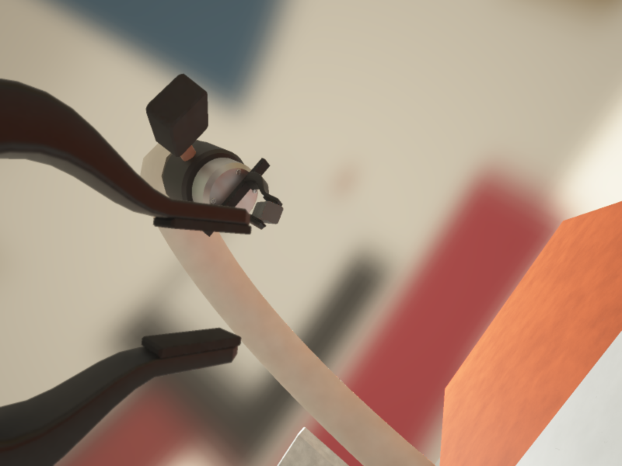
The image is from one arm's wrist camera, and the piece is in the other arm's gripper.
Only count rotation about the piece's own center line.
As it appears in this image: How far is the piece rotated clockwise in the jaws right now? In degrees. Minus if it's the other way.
-18
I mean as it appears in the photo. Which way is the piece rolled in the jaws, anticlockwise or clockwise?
anticlockwise
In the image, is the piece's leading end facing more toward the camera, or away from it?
toward
